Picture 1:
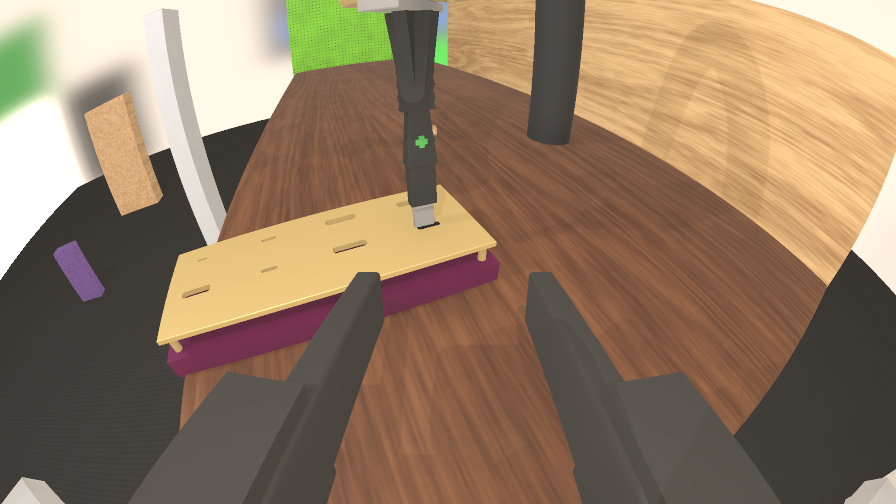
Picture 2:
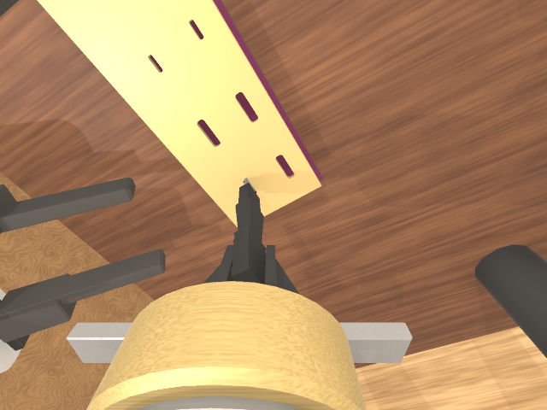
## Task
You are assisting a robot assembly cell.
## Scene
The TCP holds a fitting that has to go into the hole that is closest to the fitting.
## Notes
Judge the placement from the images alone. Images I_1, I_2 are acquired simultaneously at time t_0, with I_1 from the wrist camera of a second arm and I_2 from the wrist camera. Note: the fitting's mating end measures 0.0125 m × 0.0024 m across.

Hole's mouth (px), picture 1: (428, 225)
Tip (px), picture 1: (424, 224)
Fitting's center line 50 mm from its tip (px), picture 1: (418, 143)
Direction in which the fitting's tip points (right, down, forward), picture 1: [0.02, 0.82, 0.57]
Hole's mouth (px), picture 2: (250, 187)
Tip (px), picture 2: (249, 184)
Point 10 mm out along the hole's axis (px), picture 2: (249, 193)
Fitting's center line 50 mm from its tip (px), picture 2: (250, 221)
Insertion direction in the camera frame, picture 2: [-0.02, -0.53, 0.85]
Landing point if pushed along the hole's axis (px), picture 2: (249, 184)
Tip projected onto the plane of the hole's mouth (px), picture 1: (424, 225)

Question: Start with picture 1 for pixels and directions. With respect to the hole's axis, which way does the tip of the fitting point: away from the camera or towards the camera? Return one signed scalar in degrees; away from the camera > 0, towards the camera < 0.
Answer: -4.2

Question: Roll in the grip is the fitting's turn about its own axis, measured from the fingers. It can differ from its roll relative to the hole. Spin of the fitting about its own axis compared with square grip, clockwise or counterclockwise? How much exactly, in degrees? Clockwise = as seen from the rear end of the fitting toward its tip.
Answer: Counterclockwise, 28.8 deg

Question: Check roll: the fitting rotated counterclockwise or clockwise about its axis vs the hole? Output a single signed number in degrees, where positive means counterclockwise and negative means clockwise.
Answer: -3.2

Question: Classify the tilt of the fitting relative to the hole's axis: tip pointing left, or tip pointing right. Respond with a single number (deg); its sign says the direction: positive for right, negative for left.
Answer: 1.7

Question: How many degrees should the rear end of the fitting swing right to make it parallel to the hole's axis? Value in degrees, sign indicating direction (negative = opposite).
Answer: 1.7

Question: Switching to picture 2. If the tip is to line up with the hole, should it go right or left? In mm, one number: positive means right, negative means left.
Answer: 0.6

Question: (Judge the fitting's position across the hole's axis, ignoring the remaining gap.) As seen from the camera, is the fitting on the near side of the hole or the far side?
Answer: near
